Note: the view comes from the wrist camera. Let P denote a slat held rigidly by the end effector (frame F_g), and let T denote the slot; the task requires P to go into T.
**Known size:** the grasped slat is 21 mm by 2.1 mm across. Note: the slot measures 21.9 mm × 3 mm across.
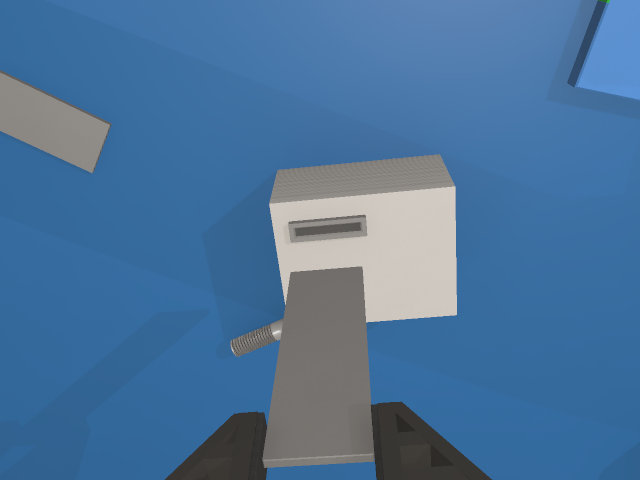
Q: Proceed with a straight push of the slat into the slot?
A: Yes. It's lined up and straight, so slide it straight in.
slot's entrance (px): (327, 230)
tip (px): (326, 271)
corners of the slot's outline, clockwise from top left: (294, 229), (360, 223), (361, 231), (295, 237)
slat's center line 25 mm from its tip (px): (324, 320)
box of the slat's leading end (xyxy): [290, 265, 363, 277]
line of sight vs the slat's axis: 29.6 degrees
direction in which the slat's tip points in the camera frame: [0.03, -0.45, 0.89]
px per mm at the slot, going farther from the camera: 2.7
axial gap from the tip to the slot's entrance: 28.7 mm
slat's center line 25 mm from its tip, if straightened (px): (325, 320)
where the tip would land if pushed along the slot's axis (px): (327, 229)
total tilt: 0.6 degrees
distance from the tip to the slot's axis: 0.2 mm
